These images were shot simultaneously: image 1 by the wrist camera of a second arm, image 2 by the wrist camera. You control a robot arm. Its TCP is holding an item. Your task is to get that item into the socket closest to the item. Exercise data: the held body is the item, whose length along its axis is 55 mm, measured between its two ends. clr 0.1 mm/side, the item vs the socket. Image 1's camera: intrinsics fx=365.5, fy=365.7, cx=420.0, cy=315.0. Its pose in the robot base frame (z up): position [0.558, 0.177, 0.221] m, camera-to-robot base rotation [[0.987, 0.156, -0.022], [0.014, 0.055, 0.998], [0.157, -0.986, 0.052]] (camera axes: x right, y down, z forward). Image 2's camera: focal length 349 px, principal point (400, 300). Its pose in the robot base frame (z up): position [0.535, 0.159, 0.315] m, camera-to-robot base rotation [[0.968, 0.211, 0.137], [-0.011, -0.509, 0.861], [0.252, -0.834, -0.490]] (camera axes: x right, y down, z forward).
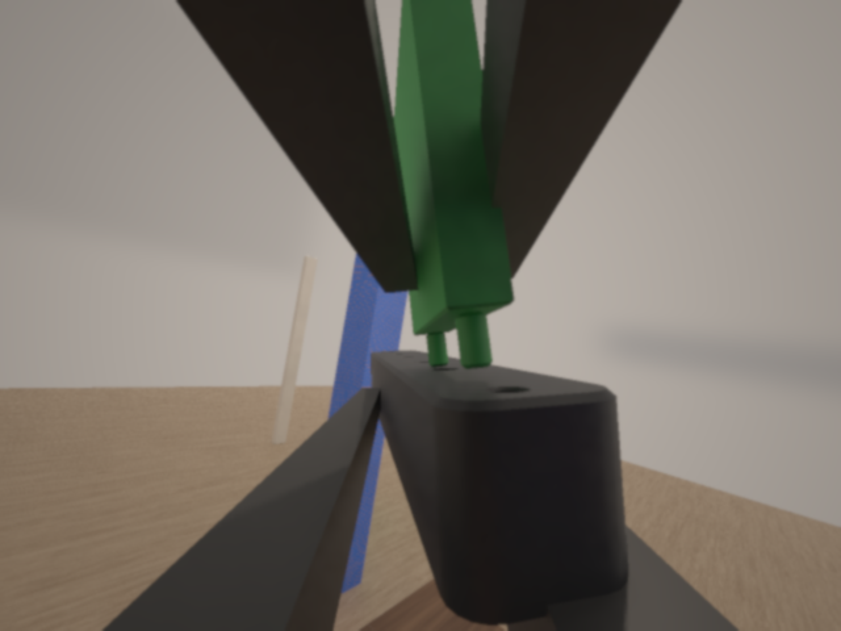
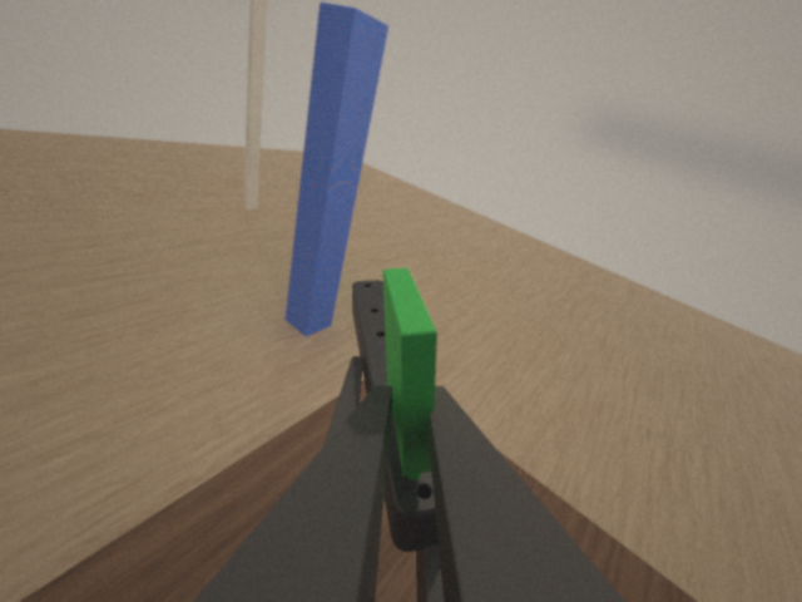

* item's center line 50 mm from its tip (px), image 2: (405, 310)
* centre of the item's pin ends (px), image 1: (453, 367)
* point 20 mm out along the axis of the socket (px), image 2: (417, 407)
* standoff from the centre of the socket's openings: 1.3 mm
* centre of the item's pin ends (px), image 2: (406, 437)

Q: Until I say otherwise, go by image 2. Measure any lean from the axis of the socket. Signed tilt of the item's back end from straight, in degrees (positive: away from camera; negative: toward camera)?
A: +3°

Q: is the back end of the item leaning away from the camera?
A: yes
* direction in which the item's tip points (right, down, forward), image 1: [0.11, 0.99, -0.12]
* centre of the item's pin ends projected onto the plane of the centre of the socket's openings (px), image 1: (454, 374)

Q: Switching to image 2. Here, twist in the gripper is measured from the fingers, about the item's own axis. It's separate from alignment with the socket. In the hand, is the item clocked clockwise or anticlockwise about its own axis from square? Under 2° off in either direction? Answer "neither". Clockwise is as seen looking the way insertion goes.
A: anticlockwise
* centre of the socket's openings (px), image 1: (468, 376)
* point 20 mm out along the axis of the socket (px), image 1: (462, 252)
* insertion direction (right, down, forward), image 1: [0.04, 1.00, -0.06]

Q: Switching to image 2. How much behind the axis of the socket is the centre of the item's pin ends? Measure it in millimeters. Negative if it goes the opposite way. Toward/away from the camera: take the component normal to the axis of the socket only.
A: 3.4

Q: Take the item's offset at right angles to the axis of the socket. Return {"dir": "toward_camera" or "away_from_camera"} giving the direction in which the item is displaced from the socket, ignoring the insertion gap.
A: {"dir": "away_from_camera"}
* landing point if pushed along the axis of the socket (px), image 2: (406, 439)
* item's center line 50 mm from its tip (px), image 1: (421, 97)

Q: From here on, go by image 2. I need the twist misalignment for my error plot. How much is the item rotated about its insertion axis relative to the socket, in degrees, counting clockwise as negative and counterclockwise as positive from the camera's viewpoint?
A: -4°
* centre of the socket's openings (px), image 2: (412, 449)

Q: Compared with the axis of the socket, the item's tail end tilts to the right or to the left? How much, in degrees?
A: left, 4°

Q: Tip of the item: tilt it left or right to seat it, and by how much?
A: Left by 4°
